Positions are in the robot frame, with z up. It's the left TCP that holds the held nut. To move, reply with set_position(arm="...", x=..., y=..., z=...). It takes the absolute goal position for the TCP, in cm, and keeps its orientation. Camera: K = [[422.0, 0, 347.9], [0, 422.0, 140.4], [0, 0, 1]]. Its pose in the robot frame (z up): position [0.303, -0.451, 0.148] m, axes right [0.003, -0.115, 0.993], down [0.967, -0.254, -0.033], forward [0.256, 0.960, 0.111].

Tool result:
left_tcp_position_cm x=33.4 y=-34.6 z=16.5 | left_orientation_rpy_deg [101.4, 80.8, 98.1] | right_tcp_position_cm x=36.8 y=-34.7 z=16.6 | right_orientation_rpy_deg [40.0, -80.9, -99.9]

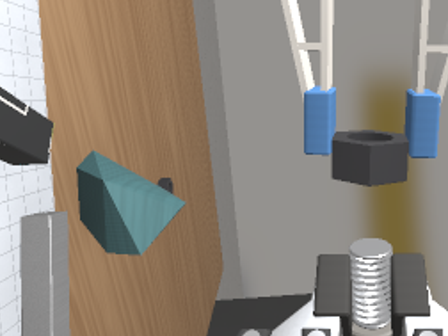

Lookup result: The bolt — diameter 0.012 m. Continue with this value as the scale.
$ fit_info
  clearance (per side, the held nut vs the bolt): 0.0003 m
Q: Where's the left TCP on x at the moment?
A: 33.4

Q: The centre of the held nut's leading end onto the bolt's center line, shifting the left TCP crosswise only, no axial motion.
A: set_position(arm="left", x=33.4, y=-34.9, z=16.5)
